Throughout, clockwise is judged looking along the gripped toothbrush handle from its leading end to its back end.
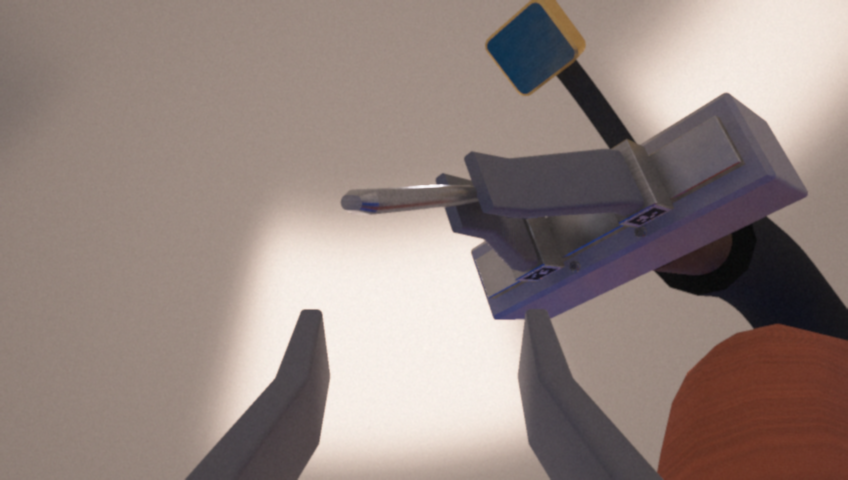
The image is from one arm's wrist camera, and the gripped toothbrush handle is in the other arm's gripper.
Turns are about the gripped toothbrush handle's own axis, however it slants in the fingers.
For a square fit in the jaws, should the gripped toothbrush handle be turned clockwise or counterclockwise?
counterclockwise
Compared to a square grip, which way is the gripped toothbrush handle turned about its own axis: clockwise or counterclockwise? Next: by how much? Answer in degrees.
31° clockwise
